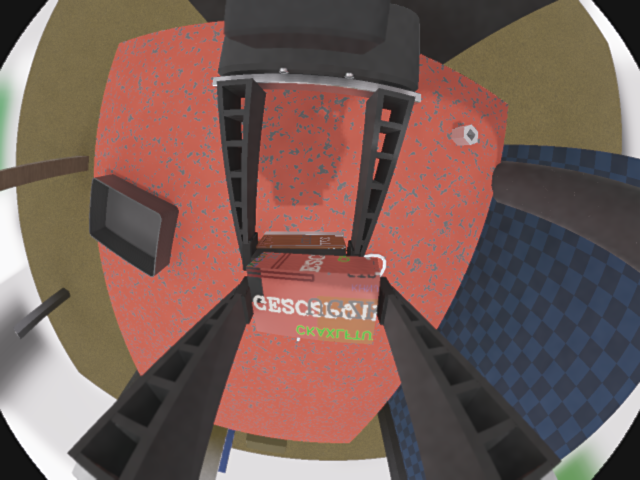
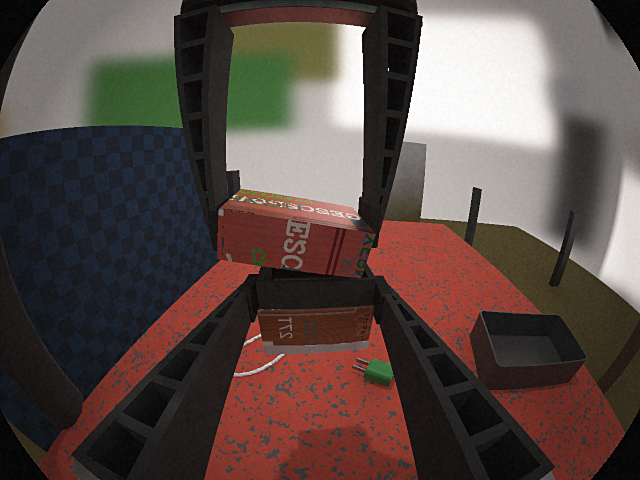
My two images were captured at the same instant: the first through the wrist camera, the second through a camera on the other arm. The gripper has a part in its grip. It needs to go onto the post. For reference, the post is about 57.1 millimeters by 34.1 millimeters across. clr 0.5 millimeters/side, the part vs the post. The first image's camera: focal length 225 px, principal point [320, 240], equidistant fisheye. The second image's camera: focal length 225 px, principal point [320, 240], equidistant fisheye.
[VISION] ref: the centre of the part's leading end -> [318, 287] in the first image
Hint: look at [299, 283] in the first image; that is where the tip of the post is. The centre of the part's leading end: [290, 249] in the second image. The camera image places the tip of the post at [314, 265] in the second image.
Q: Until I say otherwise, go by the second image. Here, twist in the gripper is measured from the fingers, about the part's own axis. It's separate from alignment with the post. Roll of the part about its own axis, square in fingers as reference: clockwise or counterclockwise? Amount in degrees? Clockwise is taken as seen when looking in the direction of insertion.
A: Counterclockwise, 1.4 degrees
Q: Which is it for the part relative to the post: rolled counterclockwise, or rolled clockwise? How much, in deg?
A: Counterclockwise, 1.7 degrees
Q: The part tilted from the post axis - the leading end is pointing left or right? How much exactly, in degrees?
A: Left, 10.8 degrees
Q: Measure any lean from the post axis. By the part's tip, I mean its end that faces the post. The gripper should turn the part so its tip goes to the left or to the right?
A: So the tip goes to the right.
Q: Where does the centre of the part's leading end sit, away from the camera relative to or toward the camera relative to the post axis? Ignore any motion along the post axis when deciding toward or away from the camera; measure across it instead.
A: Toward
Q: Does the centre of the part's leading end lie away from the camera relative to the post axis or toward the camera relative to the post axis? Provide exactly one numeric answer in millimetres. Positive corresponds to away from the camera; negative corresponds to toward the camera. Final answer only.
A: -4.2
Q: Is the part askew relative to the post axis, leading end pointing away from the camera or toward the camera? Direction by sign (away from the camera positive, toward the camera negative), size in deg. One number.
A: 2.7
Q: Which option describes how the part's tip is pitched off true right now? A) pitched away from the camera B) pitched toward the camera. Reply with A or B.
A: A
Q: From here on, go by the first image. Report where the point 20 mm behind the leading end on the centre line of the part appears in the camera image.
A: [311, 306]
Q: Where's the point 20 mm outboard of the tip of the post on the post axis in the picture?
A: [296, 302]
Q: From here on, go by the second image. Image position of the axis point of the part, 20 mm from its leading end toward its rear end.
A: [297, 210]
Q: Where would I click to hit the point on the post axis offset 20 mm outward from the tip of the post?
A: [314, 228]
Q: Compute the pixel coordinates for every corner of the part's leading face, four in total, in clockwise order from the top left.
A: [237, 226], [343, 242], [361, 278], [217, 259]
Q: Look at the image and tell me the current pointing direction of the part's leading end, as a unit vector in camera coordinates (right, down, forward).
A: [-0.21, 0.90, 0.38]
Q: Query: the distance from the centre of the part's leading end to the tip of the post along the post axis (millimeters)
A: 10.9 mm
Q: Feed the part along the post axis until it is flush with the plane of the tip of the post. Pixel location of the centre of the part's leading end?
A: [291, 269]
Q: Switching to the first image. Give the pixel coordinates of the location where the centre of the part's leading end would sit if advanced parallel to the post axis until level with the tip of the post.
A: [318, 278]
